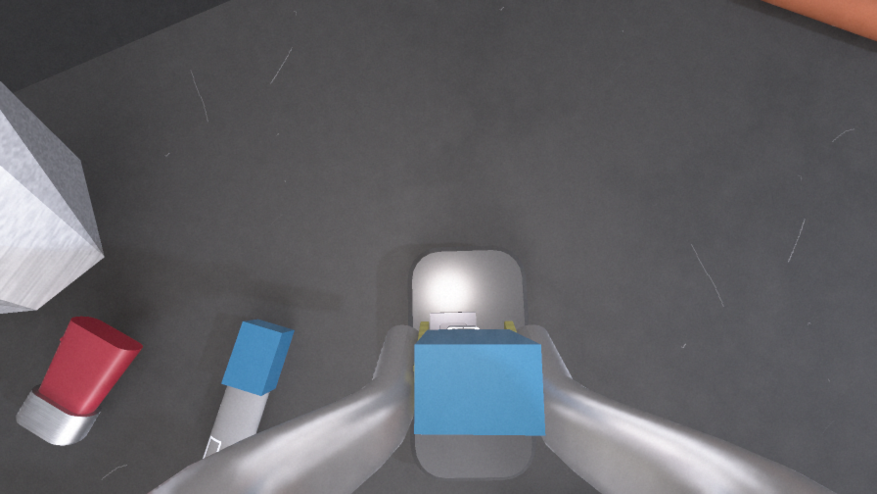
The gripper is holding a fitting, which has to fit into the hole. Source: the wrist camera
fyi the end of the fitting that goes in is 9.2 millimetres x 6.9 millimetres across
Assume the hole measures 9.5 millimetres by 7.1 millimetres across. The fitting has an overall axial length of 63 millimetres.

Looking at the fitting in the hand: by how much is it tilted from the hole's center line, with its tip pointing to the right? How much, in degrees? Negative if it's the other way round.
0

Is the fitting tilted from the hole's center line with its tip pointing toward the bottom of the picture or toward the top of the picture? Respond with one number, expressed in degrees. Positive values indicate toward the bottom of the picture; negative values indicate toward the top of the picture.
1

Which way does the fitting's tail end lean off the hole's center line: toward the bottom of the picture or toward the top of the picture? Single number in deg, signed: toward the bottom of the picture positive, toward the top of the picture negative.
-1

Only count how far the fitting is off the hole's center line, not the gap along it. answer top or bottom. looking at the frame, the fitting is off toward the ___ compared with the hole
top

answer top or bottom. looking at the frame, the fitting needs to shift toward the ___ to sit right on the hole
bottom

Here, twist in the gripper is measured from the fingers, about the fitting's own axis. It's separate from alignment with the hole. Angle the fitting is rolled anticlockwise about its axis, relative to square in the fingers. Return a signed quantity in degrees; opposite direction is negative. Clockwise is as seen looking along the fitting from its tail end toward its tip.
0
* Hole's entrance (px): (453, 332)
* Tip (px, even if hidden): (462, 336)
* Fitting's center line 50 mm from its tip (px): (472, 368)
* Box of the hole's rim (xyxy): [439, 322, 467, 343]
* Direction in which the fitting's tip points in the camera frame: [0.04, 0.15, 0.99]
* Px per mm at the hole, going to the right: 2.8
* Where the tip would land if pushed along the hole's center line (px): (460, 329)
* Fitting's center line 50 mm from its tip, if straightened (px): (474, 376)
